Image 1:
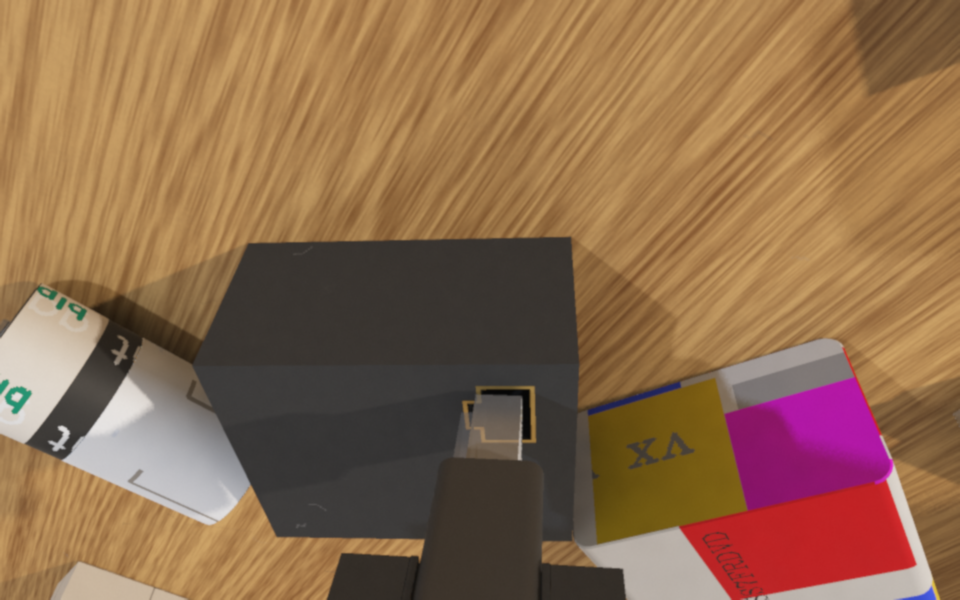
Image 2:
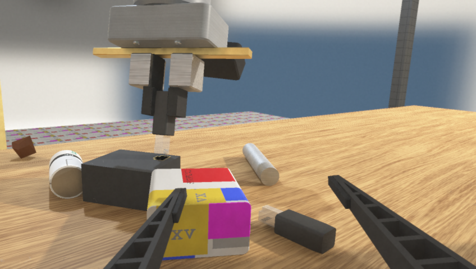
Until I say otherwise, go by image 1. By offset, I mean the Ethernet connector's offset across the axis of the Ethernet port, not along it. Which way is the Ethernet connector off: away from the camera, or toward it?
toward
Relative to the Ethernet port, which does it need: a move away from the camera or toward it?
away
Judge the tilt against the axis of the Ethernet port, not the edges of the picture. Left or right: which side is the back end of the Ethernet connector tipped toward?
Left
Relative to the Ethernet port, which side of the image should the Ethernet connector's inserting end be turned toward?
Left
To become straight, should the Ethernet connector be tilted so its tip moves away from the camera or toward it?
It should be tilted so its tip moves toward the camera.
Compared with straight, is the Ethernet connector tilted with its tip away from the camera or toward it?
It's tilted with its tip away from the camera.
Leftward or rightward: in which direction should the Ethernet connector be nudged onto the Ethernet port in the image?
Rightward
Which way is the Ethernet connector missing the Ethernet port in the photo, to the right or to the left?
It's missing it to the left.
